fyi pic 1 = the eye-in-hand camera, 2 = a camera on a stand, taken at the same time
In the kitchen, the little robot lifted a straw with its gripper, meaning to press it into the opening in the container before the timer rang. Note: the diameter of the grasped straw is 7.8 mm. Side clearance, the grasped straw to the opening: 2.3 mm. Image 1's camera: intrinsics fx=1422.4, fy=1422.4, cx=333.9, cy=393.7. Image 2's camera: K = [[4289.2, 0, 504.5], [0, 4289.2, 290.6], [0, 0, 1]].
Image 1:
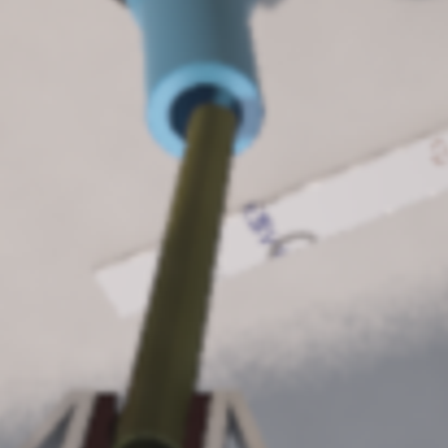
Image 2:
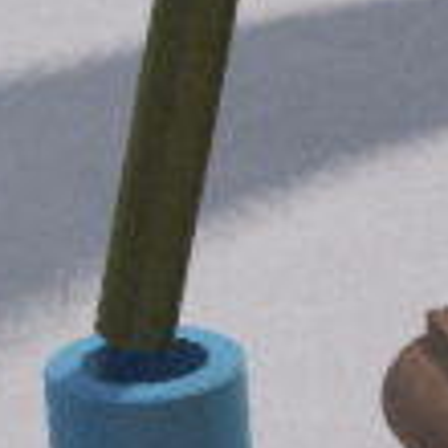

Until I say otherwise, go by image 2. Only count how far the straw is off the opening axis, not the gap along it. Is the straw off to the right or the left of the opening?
It's off to the left.
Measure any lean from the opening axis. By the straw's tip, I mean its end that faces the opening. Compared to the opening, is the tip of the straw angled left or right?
Left.
